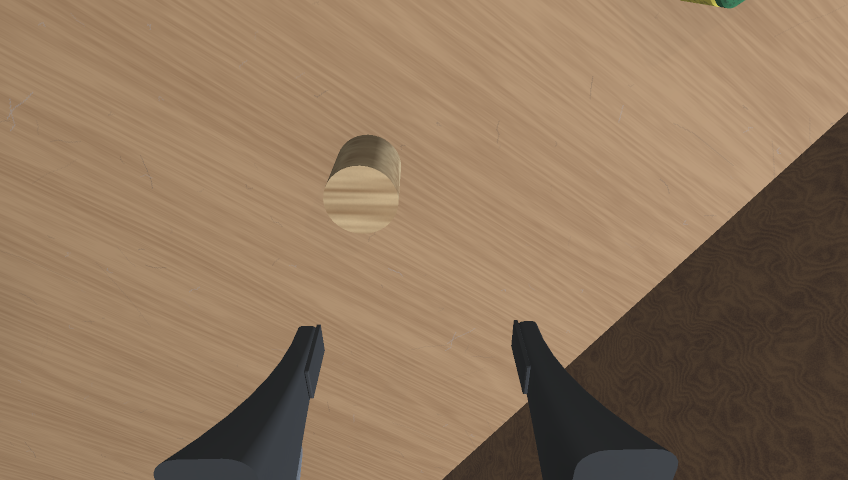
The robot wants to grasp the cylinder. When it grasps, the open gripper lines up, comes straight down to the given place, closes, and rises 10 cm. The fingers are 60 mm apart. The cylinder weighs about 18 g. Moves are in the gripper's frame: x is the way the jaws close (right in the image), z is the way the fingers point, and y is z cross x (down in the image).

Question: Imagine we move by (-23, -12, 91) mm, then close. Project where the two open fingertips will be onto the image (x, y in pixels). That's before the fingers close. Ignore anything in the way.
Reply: (303, 186) and (431, 183)

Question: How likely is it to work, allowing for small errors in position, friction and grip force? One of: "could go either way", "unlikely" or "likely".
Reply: likely

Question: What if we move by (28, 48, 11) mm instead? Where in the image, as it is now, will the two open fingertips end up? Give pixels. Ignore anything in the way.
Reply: (415, 411) and (570, 407)

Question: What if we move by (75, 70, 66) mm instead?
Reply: (508, 352) and (627, 350)
